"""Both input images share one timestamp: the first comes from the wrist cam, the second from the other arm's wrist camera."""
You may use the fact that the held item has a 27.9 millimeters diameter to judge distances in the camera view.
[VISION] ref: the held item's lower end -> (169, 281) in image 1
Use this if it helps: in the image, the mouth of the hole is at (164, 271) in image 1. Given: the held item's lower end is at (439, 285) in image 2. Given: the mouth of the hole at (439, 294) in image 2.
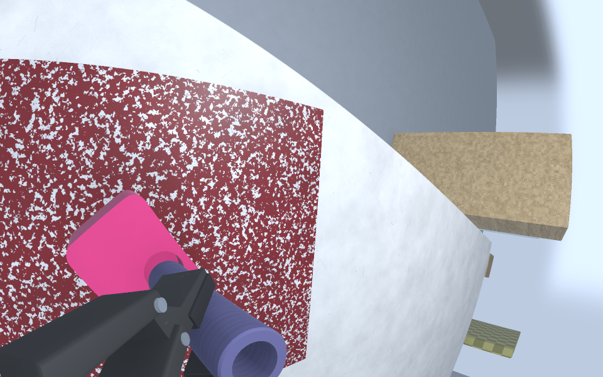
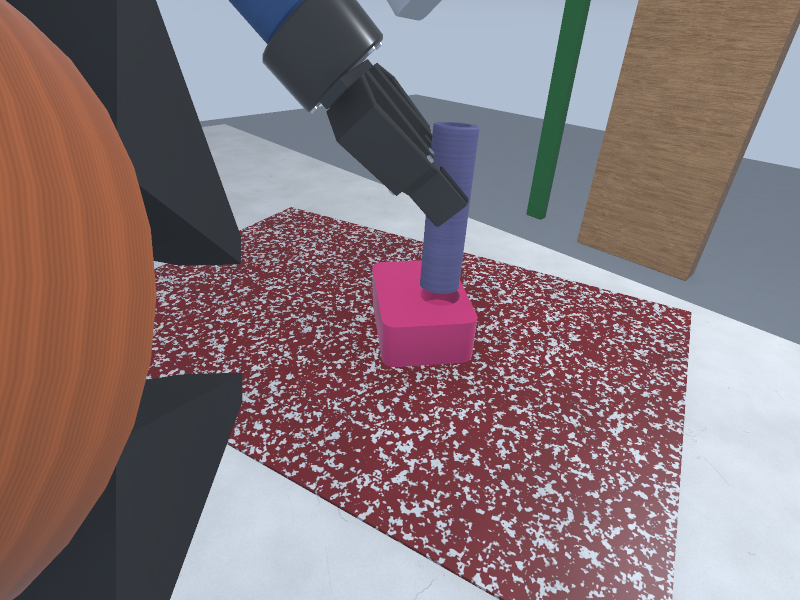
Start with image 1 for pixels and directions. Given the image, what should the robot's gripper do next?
Swing the held item's tail end 5° down in the image, pivoting on its leading end. Move the held item 3 mm up in the image. Then guide it straight in.
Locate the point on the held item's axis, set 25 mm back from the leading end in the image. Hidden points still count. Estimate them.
(180, 293)
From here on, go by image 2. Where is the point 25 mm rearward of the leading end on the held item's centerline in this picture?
(442, 252)
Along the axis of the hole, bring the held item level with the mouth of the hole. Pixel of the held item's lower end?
(438, 296)
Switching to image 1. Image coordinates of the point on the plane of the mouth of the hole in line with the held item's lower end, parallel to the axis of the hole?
(165, 276)
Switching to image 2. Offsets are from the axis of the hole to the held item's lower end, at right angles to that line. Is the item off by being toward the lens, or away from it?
Toward the lens, 3 mm.
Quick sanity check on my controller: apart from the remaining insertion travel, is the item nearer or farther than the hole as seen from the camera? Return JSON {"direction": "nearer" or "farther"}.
{"direction": "nearer"}
